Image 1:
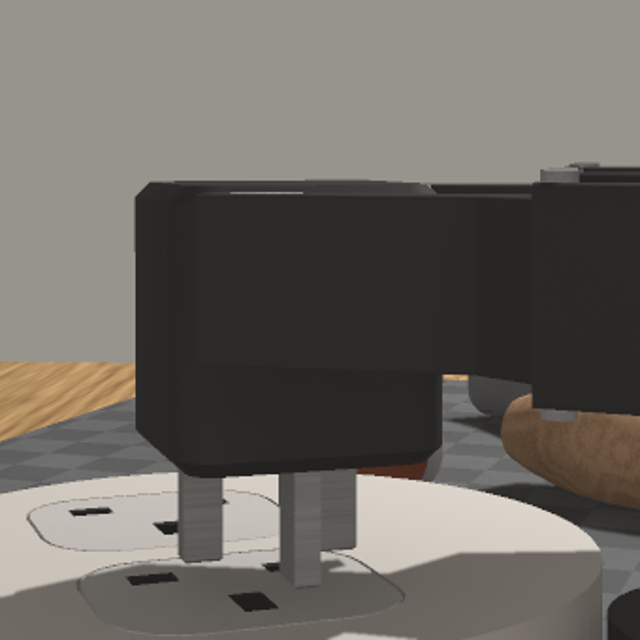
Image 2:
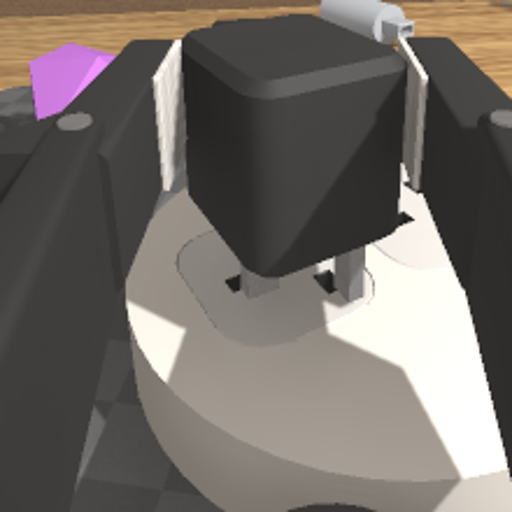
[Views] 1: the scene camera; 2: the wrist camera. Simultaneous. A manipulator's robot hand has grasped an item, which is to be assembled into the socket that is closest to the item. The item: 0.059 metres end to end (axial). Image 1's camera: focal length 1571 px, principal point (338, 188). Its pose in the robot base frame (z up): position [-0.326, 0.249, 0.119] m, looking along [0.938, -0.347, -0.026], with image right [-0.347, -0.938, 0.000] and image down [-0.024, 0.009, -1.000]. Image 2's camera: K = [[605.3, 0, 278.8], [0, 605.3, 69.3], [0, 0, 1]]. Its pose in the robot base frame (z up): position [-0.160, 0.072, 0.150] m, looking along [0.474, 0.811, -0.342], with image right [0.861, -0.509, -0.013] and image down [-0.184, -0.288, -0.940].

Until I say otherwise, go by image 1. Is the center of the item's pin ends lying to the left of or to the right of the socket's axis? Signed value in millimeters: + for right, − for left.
7.1
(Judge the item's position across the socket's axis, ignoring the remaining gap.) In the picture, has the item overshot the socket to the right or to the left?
It has overshot to the right.
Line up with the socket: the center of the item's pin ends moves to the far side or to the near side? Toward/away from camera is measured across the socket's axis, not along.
near side
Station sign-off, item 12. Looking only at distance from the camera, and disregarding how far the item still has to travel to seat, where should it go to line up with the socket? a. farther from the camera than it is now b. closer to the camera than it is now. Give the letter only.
b
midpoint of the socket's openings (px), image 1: (238, 588)
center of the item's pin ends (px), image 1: (285, 569)
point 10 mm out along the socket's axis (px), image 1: (238, 522)
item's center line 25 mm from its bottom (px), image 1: (285, 406)
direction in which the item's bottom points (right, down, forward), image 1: [0.00, 1.00, 0.03]
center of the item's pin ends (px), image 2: (288, 279)
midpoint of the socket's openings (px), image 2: (272, 269)
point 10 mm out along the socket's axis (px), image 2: (271, 235)
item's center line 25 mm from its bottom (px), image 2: (287, 187)
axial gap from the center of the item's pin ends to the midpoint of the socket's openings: 2.1 mm
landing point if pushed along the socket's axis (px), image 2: (288, 286)
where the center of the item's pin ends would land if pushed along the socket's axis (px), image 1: (285, 582)
